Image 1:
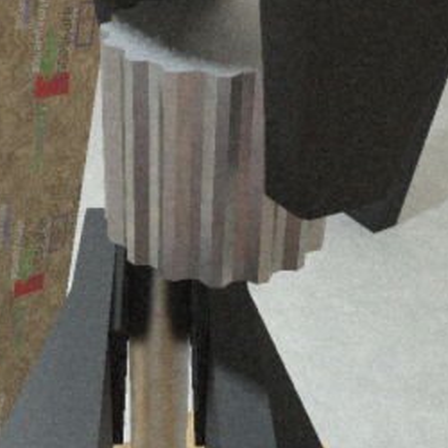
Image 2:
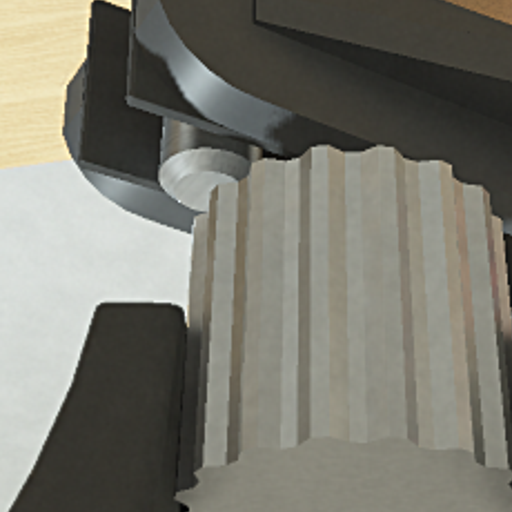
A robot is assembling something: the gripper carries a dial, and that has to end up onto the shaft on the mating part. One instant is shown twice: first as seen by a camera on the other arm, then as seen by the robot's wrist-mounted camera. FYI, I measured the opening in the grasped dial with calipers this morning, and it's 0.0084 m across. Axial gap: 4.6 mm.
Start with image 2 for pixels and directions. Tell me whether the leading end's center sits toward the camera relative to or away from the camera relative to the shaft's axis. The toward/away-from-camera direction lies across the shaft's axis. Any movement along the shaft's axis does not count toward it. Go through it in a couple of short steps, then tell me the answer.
Image 2: leading end at [346, 238], shaft at [208, 192]
Image 1: leading end at [214, 218], shaft at [160, 208]
Let g be the gap along the axis, d the offset away from image 2's camera, and s the offset to the right in image 2
s ≈ 10.9 mm
In image 2 it looks 2.9 mm out along the axis: 0.81 g + 0.58 d - 0.04 s = 2.9
In image 1 it looks 5.9 mm across the axis (right is positive): -0.87 d + 0.49 s = 5.9
Solving: g = 4.6 mm, d = -0.6 mm
Answer: toward
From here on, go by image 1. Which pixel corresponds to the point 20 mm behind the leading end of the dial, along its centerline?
[221, 45]
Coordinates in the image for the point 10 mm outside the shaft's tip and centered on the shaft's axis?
[160, 134]
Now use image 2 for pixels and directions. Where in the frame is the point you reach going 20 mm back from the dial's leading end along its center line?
[351, 484]
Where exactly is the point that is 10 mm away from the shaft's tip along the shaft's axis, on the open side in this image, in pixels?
[202, 301]
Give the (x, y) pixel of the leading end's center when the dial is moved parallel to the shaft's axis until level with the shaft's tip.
[346, 190]
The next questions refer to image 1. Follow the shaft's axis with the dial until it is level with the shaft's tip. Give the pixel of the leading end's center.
[213, 253]
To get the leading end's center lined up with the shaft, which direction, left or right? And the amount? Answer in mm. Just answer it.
left, 6.2 mm
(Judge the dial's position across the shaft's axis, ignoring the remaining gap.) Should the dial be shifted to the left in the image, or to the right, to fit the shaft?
It should be shifted to the left.
